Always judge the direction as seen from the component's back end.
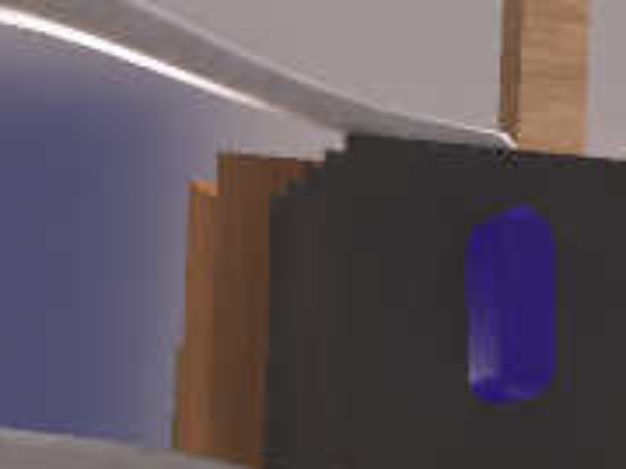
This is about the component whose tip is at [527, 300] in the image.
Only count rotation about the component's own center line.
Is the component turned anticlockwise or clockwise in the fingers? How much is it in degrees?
Clockwise, 17°
